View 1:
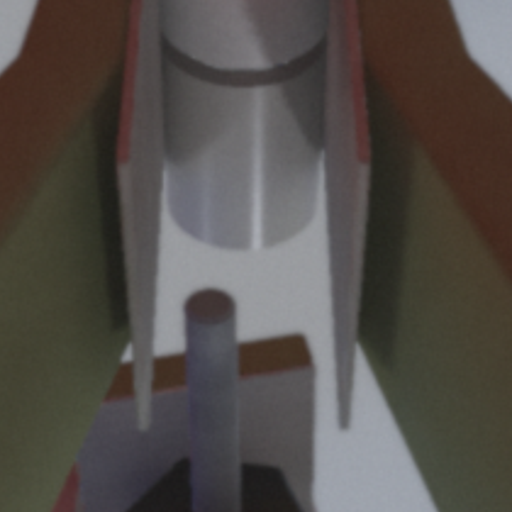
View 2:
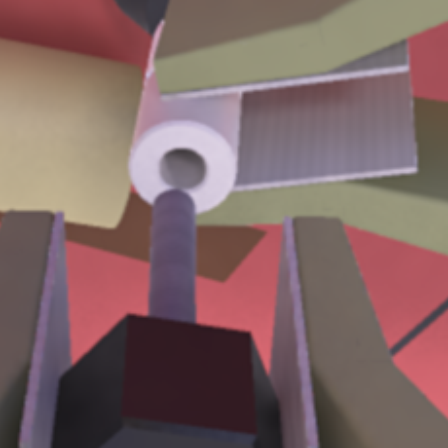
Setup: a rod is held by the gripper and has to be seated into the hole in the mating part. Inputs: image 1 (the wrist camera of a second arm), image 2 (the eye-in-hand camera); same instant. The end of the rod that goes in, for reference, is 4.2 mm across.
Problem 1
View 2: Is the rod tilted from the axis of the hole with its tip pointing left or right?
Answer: left
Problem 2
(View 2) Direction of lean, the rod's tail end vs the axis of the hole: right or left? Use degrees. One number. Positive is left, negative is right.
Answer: -4
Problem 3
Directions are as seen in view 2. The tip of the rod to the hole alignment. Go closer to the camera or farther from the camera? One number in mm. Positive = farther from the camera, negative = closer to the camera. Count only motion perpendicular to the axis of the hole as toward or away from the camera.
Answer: +2.6
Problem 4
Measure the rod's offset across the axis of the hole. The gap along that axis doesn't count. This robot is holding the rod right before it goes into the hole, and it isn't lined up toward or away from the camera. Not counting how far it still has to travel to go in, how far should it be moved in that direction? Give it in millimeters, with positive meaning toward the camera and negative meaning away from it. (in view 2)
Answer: -2.6 mm
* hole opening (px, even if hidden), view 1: [242, 199]
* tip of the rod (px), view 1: [209, 302]
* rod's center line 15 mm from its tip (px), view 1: [214, 430]
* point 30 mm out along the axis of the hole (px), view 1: [240, 447]
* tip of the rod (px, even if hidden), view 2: [173, 205]
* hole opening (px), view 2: [182, 170]
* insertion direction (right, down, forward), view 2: [0.06, -0.65, 0.76]
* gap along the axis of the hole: 10.9 mm
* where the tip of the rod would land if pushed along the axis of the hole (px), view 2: [181, 149]
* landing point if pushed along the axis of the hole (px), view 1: [208, 203]
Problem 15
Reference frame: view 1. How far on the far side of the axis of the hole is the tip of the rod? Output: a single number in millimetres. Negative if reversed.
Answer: -0.4
